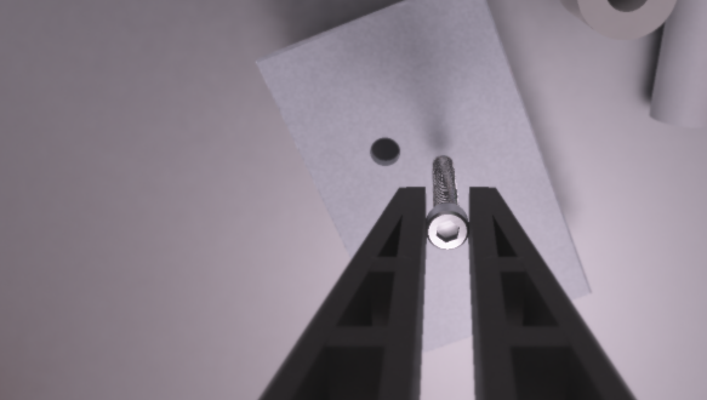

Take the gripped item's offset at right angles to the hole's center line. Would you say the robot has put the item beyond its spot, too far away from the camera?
Yes

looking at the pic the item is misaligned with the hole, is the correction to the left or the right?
to the left
